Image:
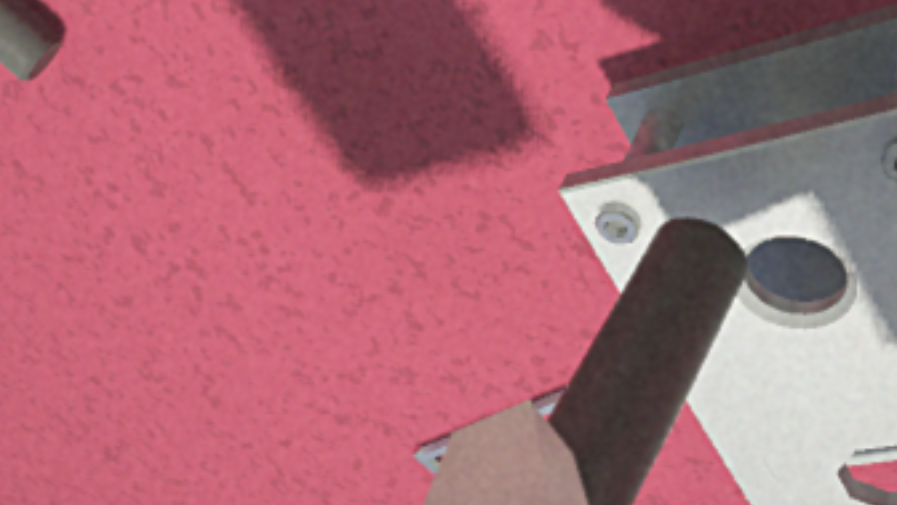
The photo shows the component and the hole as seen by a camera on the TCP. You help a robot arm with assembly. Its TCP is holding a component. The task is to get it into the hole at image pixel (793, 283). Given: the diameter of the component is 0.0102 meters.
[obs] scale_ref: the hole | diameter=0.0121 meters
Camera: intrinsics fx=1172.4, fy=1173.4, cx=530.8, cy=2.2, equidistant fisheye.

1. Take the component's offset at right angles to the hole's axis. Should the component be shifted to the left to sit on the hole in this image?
No
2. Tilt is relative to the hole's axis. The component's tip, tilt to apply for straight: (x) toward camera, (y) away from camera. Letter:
y
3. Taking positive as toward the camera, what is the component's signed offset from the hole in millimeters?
+10.0 mm
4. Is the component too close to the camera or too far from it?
Too close
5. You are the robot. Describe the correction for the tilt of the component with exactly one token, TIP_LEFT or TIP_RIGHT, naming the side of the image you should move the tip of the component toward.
TIP_LEFT
